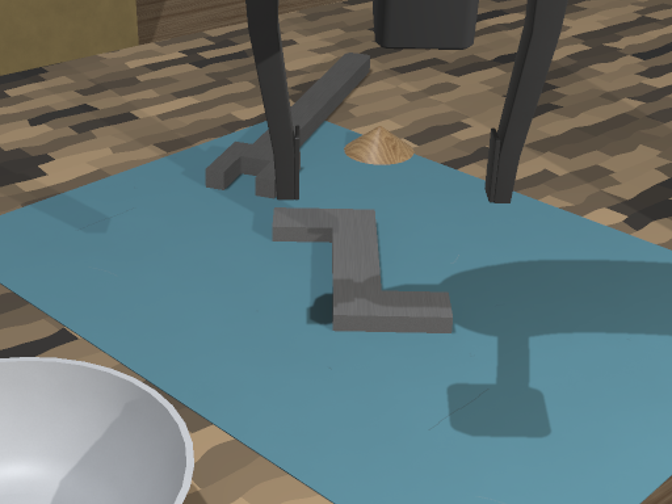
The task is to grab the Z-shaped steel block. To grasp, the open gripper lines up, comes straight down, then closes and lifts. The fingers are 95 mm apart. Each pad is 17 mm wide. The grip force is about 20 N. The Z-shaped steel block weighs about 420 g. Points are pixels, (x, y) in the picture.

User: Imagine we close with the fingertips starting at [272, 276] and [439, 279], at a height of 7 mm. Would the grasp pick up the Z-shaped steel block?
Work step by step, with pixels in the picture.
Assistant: Way in: clear.
The fingers overlap it by 3 mm from their tips.
Width at the pads: 26 mm
Once gripped, the pads press on it head-on.
Weight: about 420 g
Center of mass: [355, 265], 19 mm horizontally from the middle of where it's gripped
The pads can hold that.
Answer: Yes
